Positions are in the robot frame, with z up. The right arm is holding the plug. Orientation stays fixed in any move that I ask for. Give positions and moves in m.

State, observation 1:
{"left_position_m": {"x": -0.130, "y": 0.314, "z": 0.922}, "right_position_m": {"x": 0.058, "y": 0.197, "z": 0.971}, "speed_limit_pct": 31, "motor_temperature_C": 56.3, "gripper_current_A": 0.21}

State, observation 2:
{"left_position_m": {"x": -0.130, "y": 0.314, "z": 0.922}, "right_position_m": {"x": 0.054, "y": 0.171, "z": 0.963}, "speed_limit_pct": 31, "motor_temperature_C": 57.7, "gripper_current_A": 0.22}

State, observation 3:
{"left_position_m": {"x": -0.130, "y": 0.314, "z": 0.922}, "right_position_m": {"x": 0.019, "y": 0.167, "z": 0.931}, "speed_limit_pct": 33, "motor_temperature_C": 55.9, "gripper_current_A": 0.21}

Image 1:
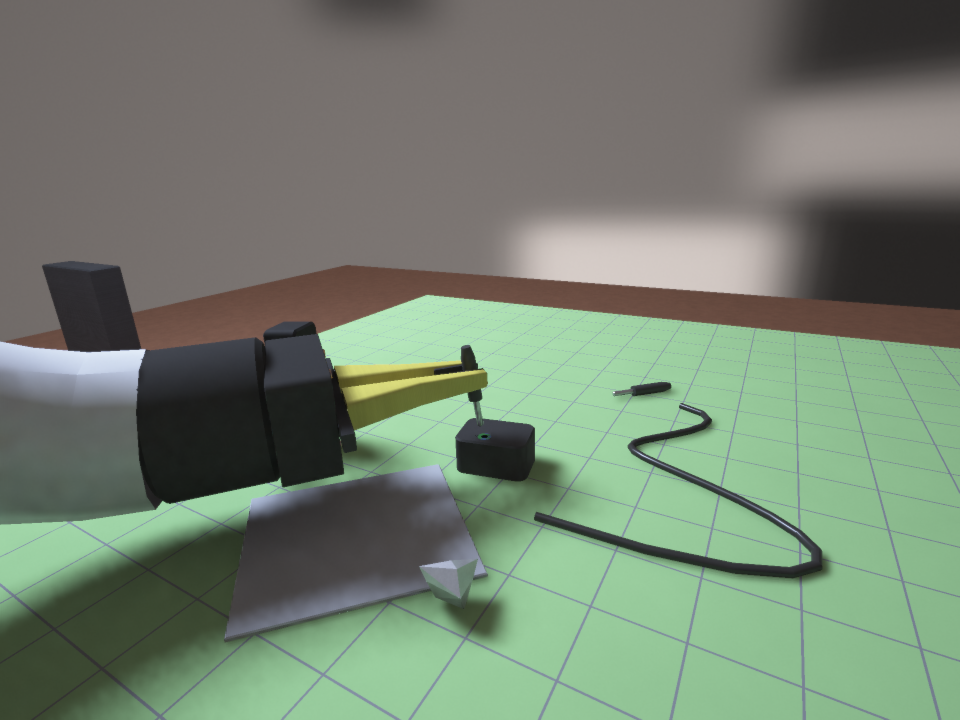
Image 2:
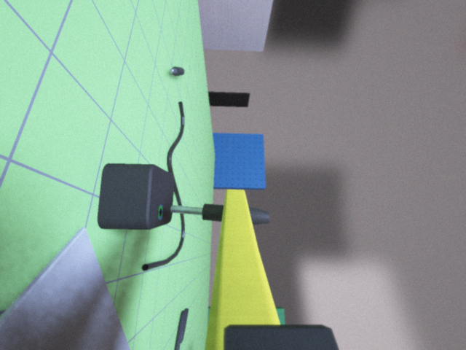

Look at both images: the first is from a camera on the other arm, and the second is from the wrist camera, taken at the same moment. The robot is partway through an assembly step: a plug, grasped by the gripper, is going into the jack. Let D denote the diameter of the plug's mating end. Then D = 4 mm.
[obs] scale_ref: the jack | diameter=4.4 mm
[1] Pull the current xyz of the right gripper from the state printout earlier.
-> {"x": 0.019, "y": 0.167, "z": 0.931}
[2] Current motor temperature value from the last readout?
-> 55.9 C
